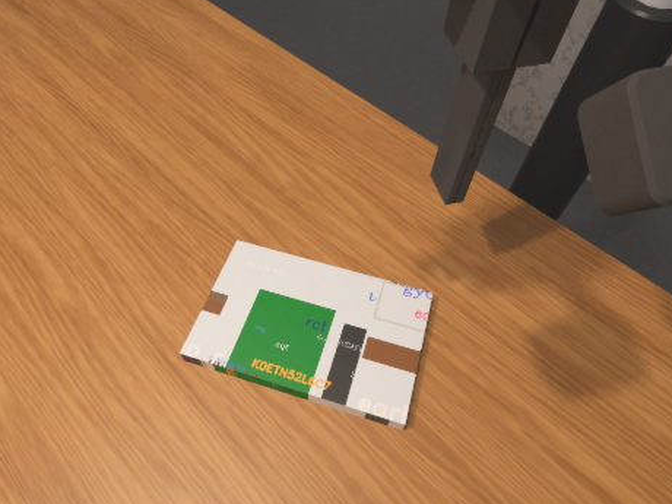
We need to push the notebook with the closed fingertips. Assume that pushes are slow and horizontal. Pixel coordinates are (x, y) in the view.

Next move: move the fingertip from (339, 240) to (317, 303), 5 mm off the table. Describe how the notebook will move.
It slides along with almost no turn.

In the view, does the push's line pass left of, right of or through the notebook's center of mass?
Through it

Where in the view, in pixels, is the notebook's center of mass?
(311, 325)

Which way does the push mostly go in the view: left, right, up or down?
down
